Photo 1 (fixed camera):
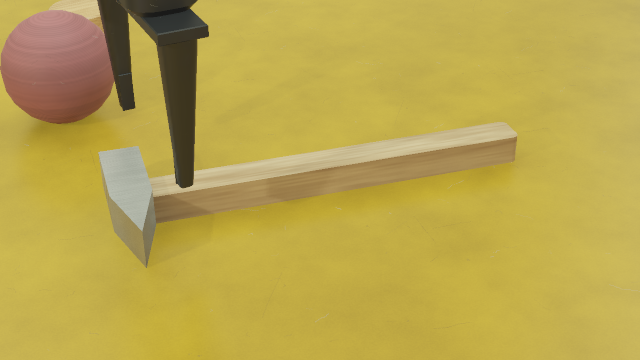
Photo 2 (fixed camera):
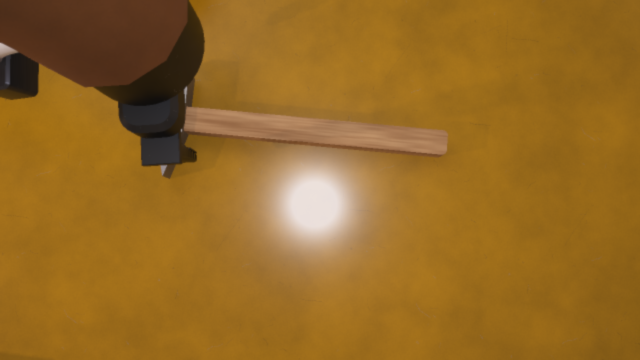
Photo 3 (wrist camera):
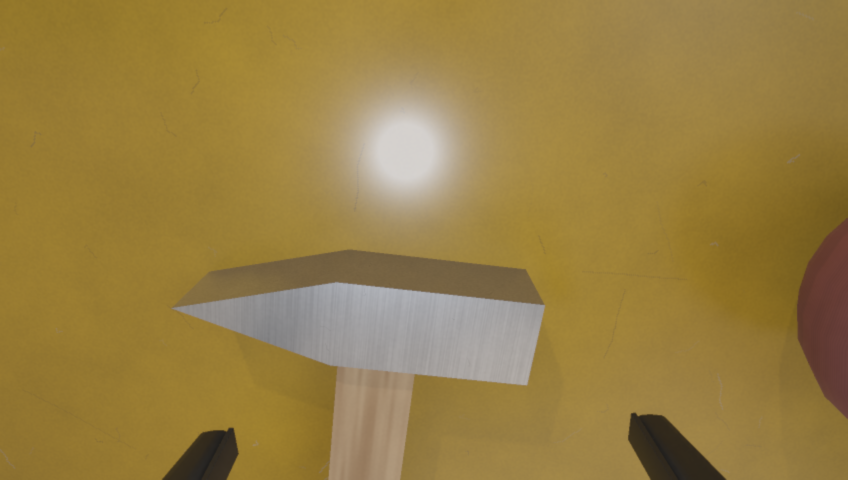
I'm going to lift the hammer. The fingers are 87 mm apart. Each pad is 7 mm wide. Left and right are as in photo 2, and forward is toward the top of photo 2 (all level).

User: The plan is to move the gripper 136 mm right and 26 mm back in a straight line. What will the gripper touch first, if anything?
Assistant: Nothing
